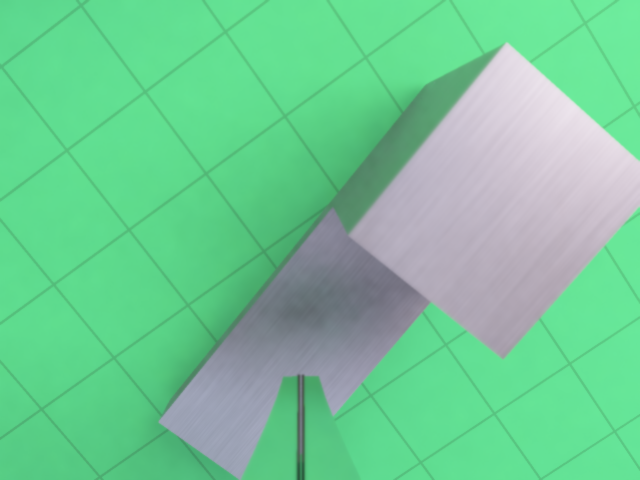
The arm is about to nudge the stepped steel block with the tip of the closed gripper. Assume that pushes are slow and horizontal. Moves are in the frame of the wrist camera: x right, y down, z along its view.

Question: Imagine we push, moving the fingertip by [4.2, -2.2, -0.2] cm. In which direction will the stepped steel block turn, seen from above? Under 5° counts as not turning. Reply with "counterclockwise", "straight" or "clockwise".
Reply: counterclockwise

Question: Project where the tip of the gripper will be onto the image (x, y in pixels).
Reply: [480, 298]

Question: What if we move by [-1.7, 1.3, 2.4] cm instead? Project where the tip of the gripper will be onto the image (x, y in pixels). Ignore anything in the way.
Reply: [243, 416]

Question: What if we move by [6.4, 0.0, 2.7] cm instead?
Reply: [527, 366]
